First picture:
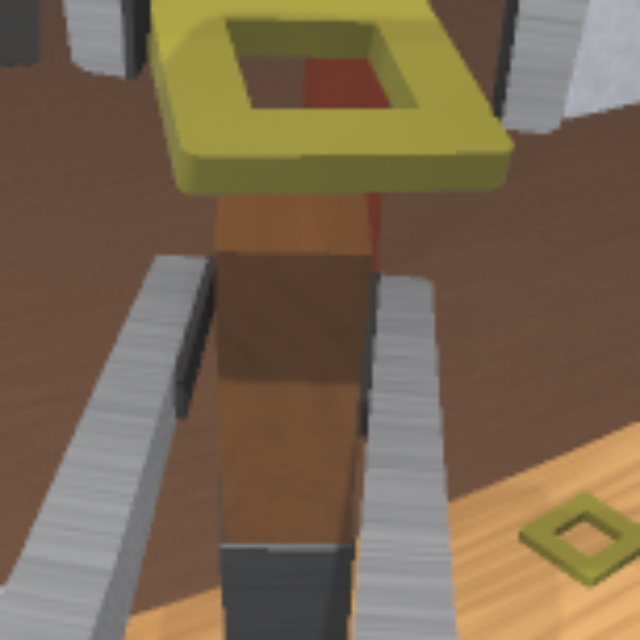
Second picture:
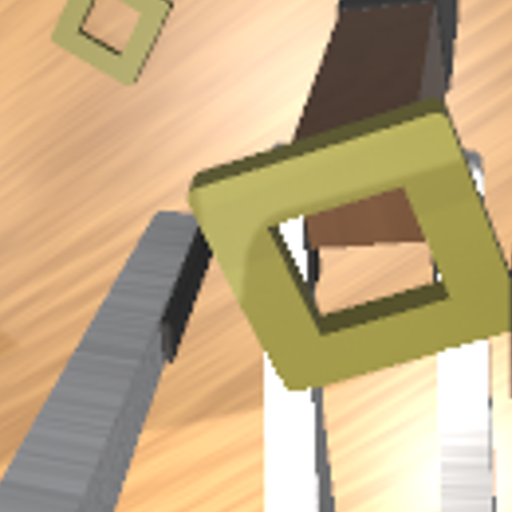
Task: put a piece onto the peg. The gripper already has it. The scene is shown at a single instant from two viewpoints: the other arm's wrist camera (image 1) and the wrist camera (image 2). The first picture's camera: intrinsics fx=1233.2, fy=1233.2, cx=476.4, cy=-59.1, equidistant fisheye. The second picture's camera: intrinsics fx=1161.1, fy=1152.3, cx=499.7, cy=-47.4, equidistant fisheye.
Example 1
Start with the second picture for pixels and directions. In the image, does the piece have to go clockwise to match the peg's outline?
Yes.
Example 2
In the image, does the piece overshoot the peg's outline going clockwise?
No.
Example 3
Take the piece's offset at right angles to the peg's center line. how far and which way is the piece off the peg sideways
1.6 mm right
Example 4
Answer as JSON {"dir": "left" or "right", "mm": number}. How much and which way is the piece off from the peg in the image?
{"dir": "right", "mm": 1.6}
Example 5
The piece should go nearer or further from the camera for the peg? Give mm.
Further, 1.1 mm.
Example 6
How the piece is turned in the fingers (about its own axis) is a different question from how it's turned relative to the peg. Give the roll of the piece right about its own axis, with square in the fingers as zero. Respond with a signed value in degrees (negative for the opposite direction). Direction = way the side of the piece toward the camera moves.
-23
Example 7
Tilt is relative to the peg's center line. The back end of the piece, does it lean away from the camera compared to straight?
No
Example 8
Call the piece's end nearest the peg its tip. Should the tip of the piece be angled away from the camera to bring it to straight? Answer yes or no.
no
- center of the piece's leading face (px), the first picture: (311, 100)
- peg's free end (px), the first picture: (292, 205)
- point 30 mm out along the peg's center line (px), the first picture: (301, 5)
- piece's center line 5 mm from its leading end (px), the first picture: (317, 66)
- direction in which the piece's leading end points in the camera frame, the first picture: [-0.21, 0.89, 0.40]
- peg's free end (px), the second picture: (360, 194)
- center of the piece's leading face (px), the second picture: (360, 244)
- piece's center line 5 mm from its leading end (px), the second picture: (360, 262)
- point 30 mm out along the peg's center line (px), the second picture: (337, 299)
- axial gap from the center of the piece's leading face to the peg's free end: 16.3 mm
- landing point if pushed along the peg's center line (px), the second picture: (371, 190)
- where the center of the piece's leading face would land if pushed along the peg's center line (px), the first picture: (306, 203)
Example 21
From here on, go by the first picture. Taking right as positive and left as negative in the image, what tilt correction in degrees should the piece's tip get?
6°
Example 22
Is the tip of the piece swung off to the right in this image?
No.
